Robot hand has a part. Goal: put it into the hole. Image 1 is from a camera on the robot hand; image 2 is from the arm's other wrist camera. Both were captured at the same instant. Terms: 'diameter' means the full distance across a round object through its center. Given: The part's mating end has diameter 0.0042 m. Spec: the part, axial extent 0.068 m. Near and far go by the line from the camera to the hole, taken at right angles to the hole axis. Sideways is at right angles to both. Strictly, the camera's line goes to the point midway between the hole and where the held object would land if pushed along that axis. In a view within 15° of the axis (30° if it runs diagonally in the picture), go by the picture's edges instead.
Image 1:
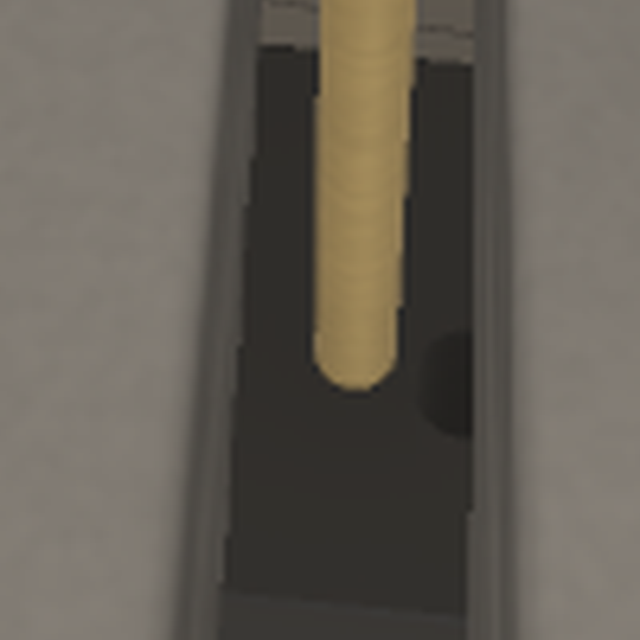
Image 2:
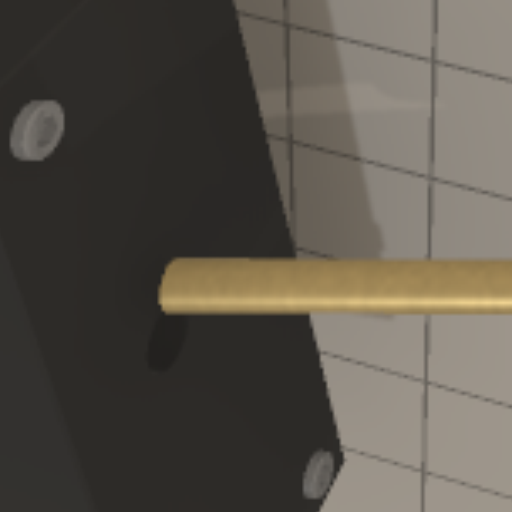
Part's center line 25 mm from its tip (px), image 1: (365, 69)
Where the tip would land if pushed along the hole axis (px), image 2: (157, 282)
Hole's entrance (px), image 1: (466, 383)
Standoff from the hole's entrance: 1 mm

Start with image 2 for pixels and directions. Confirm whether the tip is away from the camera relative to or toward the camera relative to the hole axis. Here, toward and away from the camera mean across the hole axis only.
Toward

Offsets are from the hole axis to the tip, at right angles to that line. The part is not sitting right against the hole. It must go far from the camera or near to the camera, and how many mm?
Far from the camera, by 4 mm.
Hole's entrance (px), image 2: (168, 337)
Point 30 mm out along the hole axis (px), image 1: (499, 133)

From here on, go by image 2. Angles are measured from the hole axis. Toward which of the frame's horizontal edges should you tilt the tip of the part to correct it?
Toward the top edge

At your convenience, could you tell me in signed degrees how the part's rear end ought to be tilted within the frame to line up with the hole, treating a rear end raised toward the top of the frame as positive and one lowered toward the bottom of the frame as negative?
-7°
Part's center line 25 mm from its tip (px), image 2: (454, 286)

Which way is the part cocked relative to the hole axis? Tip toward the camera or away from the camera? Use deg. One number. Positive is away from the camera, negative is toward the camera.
-5

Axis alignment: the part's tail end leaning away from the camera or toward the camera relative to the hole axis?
Away
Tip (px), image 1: (355, 350)
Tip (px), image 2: (172, 285)
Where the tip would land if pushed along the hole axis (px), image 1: (355, 360)
